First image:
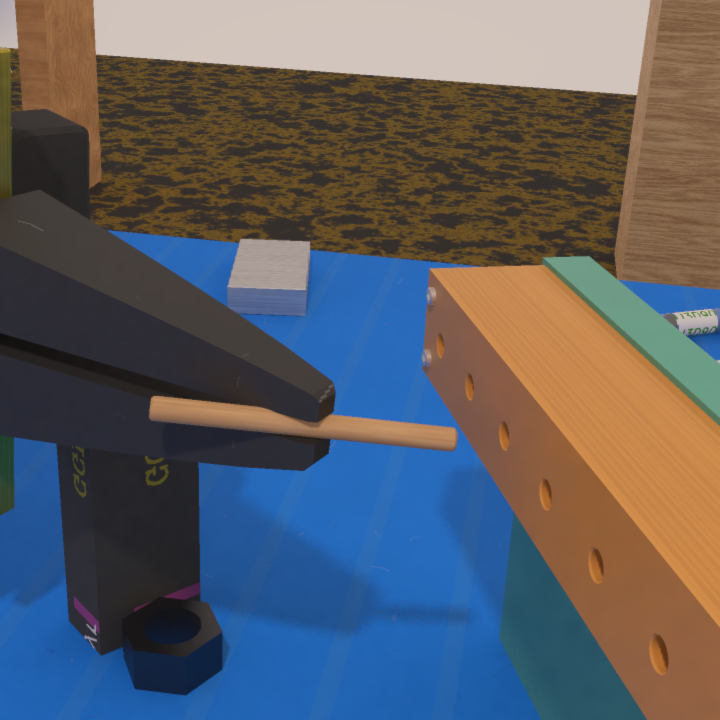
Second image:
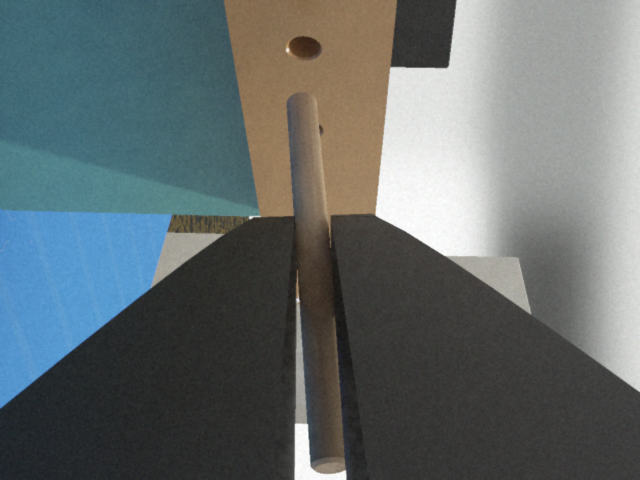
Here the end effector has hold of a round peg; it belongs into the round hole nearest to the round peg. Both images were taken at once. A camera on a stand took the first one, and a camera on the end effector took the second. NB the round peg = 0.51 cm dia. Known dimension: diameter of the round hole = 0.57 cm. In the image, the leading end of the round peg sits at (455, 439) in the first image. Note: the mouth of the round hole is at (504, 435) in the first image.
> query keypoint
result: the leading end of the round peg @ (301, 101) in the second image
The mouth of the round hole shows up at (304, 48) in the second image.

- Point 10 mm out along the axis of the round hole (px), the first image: (459, 438)
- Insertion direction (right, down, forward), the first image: [0.98, -0.05, 0.21]
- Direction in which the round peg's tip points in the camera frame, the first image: [0.99, 0.11, 0.13]
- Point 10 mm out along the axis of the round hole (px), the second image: (301, 94)
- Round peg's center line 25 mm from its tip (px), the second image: (310, 218)
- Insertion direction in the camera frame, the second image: [0.04, -0.89, 0.46]
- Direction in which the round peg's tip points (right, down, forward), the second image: [-0.07, -0.81, 0.59]
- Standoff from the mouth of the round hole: 0.0110 m
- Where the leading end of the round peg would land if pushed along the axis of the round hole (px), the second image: (304, 50)
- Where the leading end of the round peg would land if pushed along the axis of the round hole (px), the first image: (504, 436)
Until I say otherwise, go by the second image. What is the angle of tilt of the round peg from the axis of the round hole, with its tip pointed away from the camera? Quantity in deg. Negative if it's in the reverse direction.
9
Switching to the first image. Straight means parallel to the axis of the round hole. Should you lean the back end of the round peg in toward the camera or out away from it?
toward
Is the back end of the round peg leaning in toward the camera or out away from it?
away
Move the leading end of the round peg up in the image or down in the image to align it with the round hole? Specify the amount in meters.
0.0002 m up
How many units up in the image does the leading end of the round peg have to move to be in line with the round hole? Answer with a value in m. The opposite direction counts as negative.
0.0002
